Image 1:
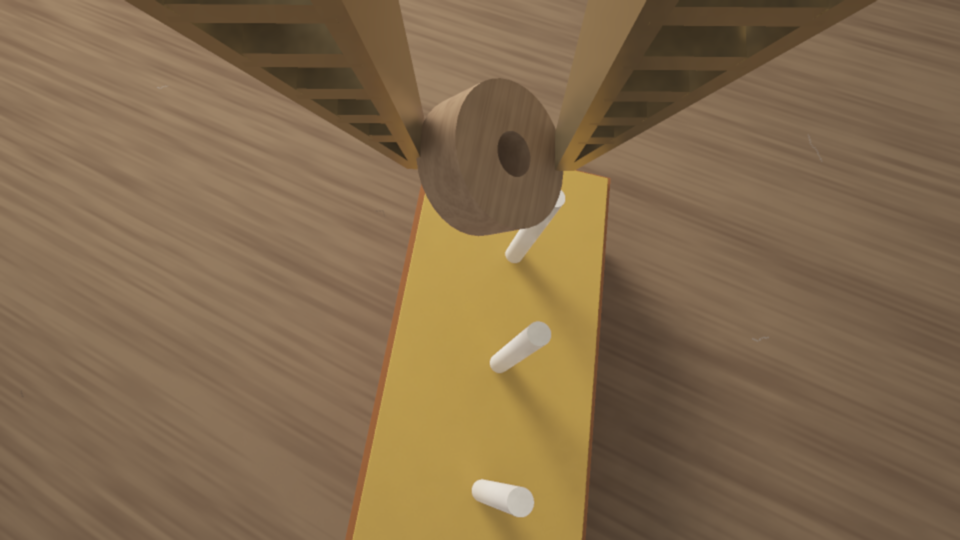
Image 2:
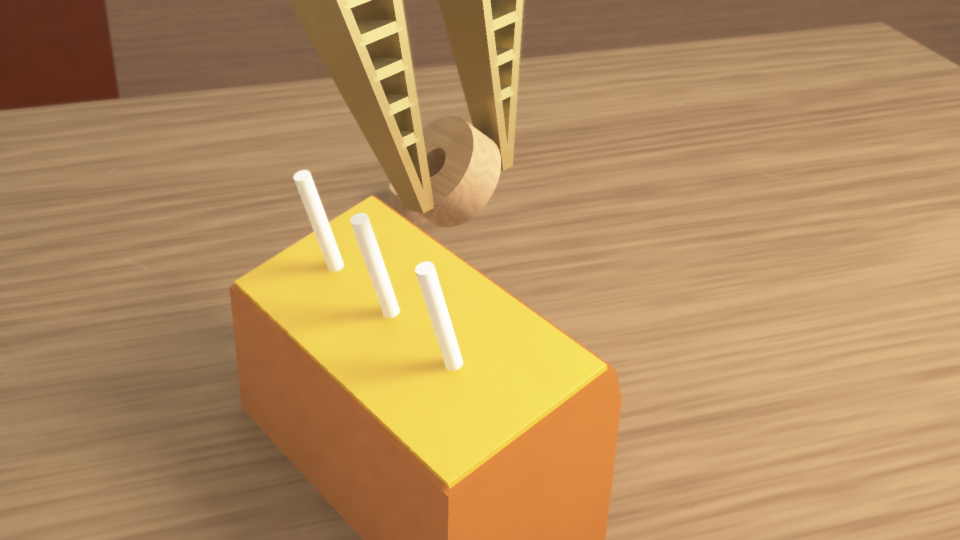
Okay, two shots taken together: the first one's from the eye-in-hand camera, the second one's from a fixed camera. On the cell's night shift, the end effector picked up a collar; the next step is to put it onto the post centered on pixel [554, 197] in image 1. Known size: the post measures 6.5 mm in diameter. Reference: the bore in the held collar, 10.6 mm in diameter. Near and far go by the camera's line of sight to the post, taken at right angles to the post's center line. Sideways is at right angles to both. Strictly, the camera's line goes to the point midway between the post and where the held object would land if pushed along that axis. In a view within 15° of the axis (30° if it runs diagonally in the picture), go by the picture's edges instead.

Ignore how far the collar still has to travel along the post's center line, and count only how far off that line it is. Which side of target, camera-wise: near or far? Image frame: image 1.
Near.
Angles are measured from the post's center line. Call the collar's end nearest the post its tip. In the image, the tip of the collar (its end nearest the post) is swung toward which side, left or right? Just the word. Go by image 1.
left
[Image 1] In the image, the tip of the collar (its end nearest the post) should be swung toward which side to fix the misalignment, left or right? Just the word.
right
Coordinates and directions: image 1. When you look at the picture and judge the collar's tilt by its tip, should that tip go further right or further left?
The tip should go further right.
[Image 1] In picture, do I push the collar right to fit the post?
Yes
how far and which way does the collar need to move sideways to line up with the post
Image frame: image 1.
22.8 mm right
